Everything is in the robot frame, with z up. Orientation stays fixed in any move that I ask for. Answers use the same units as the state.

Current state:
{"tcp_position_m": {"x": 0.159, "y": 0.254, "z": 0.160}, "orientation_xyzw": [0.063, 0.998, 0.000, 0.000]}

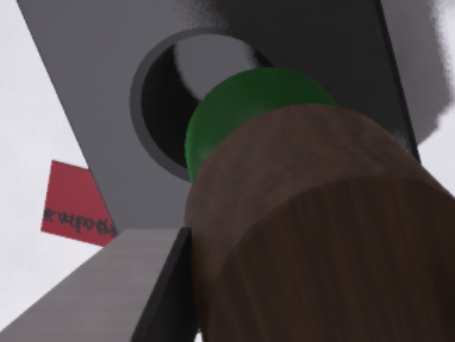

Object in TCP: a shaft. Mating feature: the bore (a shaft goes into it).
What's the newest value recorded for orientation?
[0.063, 0.998, 0.000, 0.000]
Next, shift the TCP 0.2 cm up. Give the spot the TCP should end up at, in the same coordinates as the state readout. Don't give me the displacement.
{"x": 0.159, "y": 0.254, "z": 0.162}
